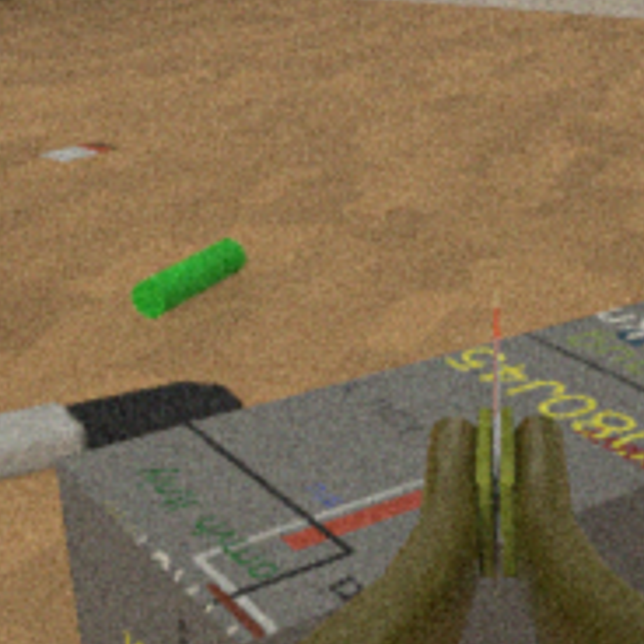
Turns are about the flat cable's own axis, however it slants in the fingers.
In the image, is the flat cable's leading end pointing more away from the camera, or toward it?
away
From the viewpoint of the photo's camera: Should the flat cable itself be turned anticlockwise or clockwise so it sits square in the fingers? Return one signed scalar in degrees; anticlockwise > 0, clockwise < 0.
2
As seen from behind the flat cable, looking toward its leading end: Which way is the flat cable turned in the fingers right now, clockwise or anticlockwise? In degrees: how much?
2 degrees clockwise
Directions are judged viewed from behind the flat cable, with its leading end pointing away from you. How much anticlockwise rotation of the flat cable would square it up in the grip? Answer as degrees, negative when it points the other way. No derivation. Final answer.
2
